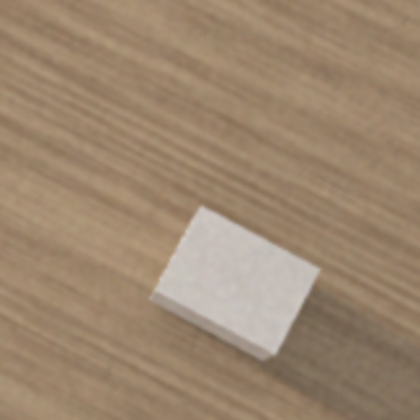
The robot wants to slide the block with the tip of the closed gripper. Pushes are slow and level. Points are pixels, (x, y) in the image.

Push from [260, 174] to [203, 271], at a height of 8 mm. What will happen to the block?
It slides, and turns counterclockwise by about 60° (seen from above).
